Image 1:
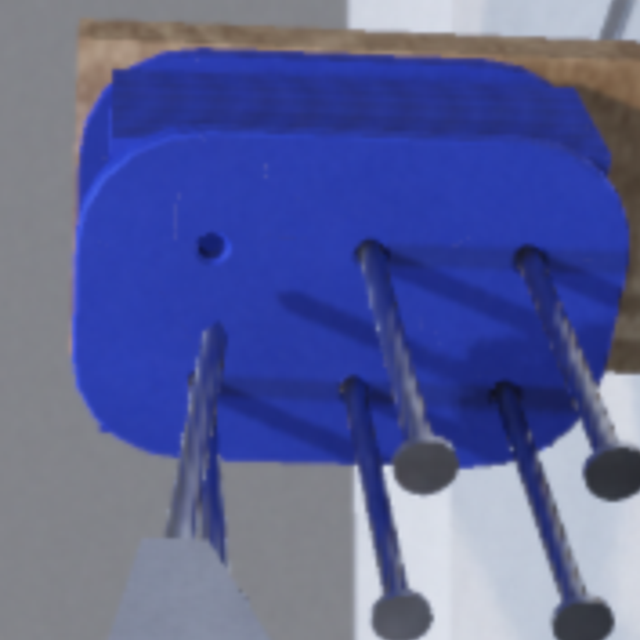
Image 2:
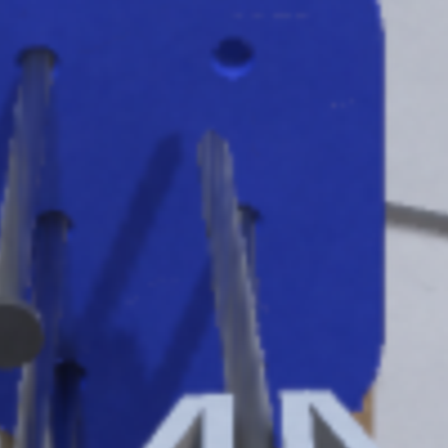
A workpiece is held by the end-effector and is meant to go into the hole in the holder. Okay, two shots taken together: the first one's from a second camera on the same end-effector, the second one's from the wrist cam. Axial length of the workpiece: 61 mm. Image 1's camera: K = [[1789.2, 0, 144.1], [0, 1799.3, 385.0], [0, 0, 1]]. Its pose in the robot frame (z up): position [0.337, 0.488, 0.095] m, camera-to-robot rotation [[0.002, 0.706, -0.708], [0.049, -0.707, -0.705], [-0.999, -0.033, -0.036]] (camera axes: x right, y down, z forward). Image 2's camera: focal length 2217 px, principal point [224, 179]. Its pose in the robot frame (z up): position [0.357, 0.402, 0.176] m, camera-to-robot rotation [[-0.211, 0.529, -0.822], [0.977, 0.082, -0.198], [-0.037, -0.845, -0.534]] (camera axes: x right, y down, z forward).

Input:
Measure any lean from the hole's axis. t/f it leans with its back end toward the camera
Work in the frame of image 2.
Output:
true

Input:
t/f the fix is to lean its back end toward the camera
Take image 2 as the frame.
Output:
false

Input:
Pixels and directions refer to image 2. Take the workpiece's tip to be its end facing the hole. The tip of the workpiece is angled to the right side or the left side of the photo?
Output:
It is angled to the left side.

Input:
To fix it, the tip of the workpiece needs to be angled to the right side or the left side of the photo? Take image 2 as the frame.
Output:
It needs to be angled to the right side.
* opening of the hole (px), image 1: [212, 248]
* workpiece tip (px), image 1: [218, 321]
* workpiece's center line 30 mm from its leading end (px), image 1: [191, 473]
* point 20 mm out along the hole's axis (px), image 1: [221, 344]
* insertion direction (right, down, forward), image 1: [-0.01, -0.53, 0.85]
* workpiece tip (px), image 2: [209, 130]
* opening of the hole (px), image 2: [233, 57]
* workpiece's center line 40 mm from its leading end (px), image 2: [243, 366]
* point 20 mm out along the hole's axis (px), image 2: [236, 179]
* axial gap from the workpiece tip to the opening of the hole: 11.9 mm
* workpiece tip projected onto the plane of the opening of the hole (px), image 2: [209, 60]
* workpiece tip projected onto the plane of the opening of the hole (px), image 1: [212, 266]
